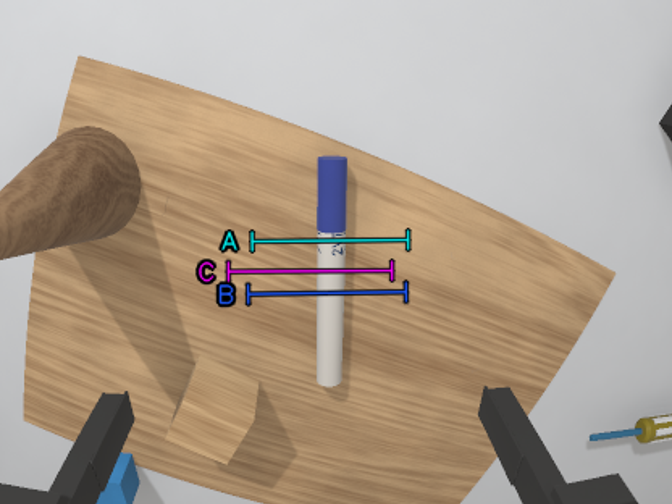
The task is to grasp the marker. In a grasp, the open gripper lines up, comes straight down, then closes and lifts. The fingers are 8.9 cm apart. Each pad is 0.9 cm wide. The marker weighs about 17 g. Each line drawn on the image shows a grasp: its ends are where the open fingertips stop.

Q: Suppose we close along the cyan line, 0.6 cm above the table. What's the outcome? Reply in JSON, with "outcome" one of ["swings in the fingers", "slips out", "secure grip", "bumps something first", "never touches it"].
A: {"outcome": "secure grip"}
